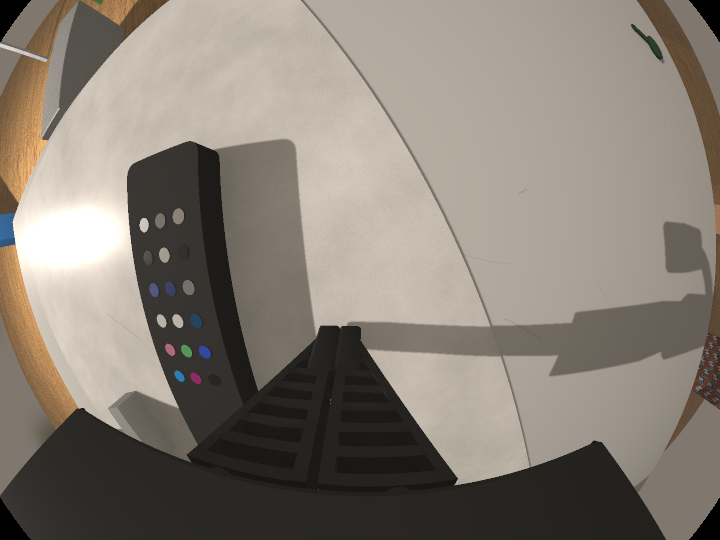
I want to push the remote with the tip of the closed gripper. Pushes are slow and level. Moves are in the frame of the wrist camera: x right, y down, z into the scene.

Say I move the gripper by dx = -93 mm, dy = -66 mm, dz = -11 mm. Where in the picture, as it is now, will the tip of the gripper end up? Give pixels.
(163, 204)

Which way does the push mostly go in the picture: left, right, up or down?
left

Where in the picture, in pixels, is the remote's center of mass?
(194, 335)

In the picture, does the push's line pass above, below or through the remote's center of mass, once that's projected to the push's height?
Above it

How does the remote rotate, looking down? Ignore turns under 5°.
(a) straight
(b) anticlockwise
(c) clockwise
b

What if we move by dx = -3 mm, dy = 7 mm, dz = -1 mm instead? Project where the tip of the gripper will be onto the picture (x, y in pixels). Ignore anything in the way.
(334, 353)

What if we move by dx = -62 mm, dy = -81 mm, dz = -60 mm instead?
(149, 125)

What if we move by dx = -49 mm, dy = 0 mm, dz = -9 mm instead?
(234, 338)

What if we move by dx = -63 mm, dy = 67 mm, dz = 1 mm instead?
(236, 438)
